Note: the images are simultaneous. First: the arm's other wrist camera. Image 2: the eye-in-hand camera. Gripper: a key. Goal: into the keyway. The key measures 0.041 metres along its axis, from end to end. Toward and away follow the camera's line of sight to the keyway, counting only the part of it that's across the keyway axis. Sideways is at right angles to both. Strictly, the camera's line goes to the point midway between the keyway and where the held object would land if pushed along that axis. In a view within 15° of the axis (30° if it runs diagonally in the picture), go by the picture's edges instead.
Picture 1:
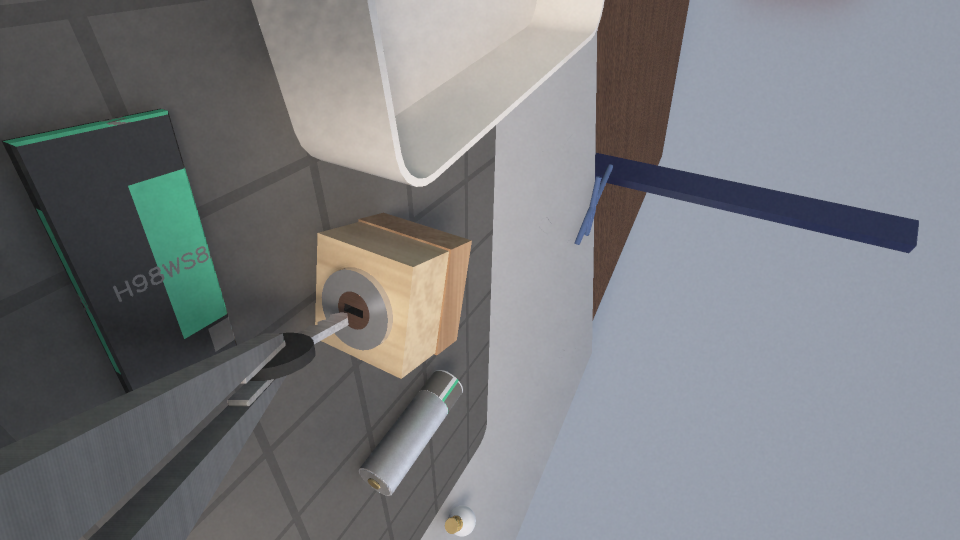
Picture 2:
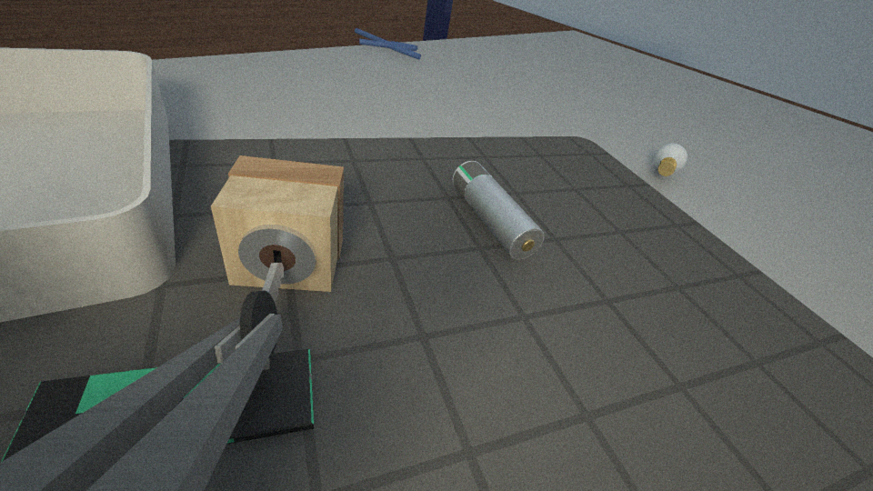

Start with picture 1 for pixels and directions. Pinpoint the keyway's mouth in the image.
(353, 310)
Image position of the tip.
(345, 316)
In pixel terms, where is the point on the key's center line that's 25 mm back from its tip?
(286, 347)
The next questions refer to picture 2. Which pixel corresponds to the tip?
(279, 265)
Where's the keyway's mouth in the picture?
(277, 258)
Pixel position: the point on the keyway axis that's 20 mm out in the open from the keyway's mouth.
(264, 295)
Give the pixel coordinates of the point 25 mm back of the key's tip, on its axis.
(264, 313)
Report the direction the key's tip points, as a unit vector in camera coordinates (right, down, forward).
[-0.08, -0.64, 0.76]
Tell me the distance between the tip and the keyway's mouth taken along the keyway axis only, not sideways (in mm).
3 mm
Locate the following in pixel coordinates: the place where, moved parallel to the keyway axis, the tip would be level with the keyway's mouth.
(281, 260)
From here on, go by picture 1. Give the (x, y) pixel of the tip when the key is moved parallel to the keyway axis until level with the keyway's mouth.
(351, 313)
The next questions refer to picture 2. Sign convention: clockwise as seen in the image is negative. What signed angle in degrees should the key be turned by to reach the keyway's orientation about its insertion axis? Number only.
-12
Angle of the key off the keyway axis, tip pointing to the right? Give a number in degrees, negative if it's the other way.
-1
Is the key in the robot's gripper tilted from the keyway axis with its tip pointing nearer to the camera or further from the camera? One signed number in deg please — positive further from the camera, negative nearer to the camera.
1
